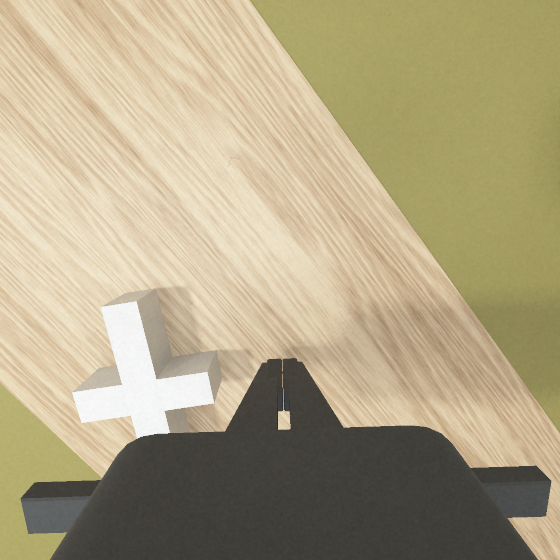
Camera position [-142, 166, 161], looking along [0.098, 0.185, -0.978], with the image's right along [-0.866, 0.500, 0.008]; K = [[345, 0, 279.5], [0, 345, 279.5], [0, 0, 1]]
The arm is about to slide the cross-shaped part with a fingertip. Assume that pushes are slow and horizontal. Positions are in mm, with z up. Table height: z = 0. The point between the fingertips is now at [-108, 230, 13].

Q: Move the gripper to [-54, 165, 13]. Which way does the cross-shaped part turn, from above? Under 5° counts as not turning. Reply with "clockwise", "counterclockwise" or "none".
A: counterclockwise
